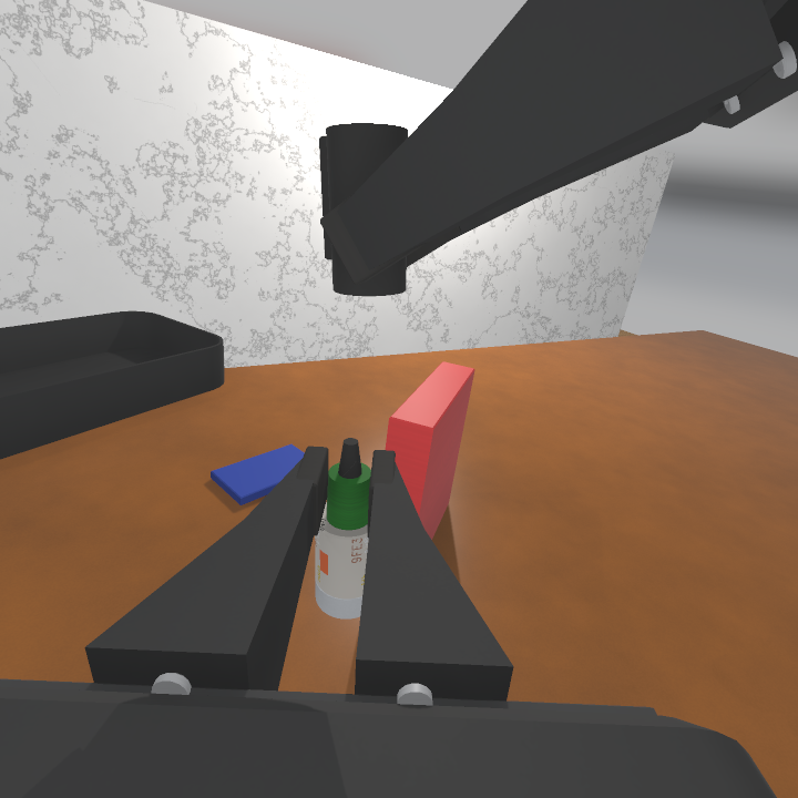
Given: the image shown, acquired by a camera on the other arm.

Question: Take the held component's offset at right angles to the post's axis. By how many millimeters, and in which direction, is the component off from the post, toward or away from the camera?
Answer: 5 mm away from the camera
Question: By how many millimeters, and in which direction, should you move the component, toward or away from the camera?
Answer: 5 mm toward the camera
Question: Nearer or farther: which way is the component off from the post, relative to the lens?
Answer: Farther
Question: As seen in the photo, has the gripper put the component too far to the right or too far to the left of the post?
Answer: It has put it too far to the right.
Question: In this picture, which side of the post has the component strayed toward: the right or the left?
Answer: It has strayed toward the right.
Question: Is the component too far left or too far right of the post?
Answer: right
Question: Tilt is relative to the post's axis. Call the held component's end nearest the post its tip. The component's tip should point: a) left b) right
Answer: a
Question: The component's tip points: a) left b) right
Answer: b
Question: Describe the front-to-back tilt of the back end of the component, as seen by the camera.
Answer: Leaning away from the camera
